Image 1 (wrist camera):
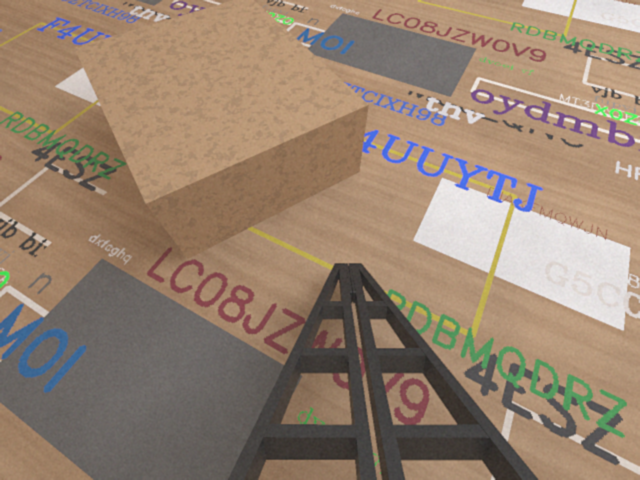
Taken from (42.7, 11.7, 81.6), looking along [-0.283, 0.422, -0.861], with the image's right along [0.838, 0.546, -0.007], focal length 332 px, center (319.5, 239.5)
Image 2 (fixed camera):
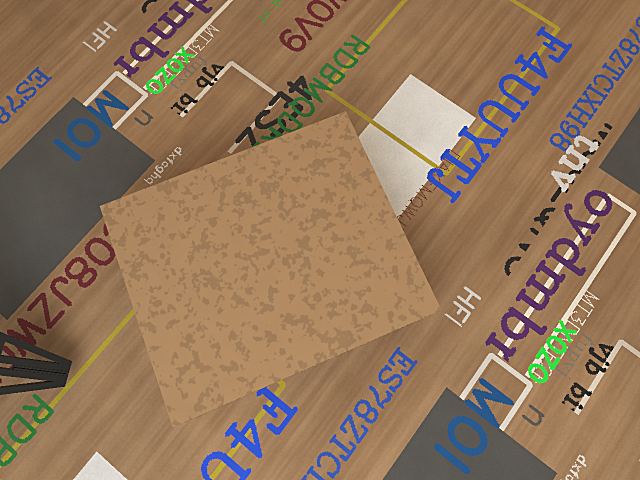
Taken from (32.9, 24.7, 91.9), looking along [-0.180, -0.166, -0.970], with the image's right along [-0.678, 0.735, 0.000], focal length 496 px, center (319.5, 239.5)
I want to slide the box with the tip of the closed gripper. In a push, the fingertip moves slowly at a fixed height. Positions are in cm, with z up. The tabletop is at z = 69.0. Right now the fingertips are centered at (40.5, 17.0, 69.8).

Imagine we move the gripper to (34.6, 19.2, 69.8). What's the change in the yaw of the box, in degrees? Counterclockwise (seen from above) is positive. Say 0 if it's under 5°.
0
